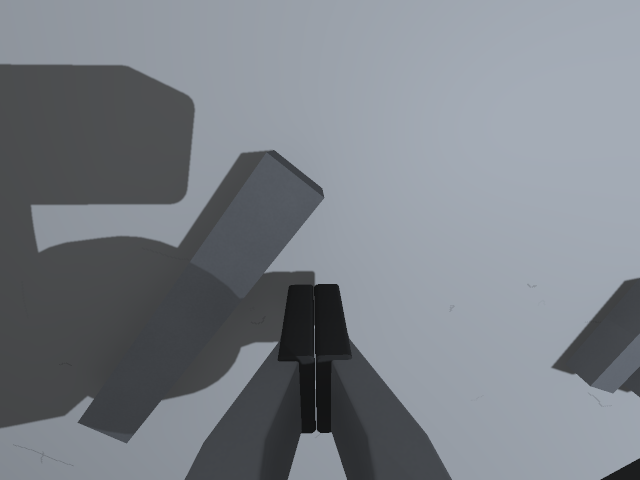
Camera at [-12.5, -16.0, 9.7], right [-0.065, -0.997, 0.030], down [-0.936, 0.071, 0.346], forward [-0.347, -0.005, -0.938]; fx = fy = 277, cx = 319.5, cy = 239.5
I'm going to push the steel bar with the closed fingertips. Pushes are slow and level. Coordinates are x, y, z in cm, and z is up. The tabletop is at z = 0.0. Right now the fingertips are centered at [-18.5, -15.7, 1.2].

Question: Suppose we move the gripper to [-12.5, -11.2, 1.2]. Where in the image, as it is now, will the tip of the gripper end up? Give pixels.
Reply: [143, 150]

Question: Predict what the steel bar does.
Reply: It slides, and turns counterclockwise by about 40° (seen from above).
